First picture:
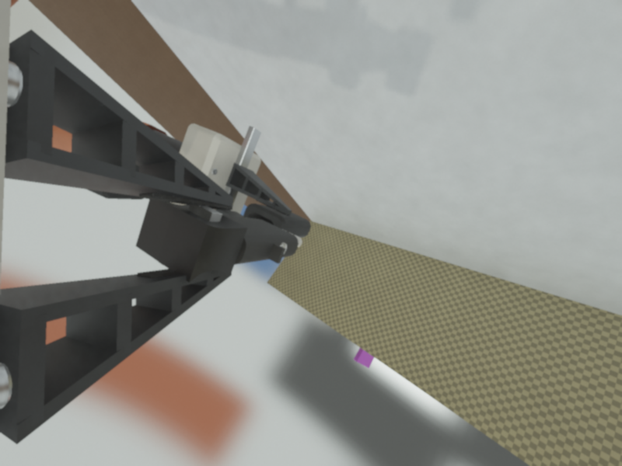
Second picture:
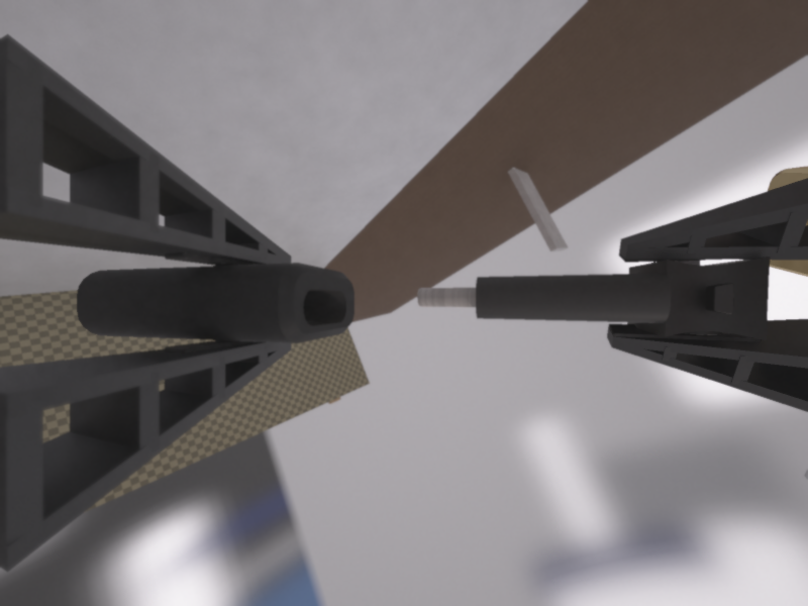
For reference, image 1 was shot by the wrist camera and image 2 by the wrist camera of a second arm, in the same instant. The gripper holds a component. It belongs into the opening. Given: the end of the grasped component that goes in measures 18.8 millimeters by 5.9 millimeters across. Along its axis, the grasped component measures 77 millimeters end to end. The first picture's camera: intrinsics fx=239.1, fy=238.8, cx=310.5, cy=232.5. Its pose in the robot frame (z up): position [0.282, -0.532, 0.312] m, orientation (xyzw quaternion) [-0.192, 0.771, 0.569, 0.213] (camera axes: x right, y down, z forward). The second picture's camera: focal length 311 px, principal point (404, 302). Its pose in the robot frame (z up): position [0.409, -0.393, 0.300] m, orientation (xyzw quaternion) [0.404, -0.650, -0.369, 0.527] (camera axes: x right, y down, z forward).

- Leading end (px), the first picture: (289, 237)
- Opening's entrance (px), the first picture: (260, 221)
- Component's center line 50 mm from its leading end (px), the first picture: (231, 236)
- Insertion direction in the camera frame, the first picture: [0.30, -0.01, 0.95]
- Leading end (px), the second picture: (425, 296)
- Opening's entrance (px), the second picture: (327, 307)
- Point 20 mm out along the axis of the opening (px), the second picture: (405, 307)
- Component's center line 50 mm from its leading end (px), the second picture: (601, 297)
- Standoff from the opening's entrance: 18.6 mm
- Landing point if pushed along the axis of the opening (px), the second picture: (372, 297)
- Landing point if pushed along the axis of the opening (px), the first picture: (299, 236)

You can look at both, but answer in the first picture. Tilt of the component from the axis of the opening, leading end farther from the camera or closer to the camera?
Closer

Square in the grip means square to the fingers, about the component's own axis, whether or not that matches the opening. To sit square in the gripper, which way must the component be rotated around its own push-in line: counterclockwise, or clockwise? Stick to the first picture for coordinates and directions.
It must be rotated counterclockwise, by 22 degrees.

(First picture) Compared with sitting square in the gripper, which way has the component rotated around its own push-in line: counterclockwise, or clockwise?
It has rotated clockwise, by 22 degrees.

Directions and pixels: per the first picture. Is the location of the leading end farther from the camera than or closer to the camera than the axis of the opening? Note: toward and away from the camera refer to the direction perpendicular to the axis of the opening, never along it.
Closer

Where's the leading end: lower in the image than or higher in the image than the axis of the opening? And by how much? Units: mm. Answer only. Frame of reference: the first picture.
Lower, 9.8 mm

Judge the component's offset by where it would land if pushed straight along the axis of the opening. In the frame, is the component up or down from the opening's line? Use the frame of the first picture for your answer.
It's down from the line in the frame.

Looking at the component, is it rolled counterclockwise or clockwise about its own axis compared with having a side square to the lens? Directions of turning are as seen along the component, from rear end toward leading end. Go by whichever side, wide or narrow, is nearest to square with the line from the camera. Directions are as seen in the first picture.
Clockwise

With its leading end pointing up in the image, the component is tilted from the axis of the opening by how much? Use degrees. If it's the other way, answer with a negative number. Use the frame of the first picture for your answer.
-2

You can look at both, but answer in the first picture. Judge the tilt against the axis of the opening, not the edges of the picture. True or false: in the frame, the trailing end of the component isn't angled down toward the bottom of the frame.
True

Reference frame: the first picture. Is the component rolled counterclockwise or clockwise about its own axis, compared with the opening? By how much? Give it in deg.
Counterclockwise, 2°

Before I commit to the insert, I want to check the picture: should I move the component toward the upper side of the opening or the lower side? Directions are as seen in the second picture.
Move it toward the lower side in the picture.

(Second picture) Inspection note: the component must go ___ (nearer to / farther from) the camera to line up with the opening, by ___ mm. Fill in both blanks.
Nearer to, 31.0 mm

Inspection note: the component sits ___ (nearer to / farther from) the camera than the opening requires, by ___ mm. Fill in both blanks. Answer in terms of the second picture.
Farther from, 31.0 mm
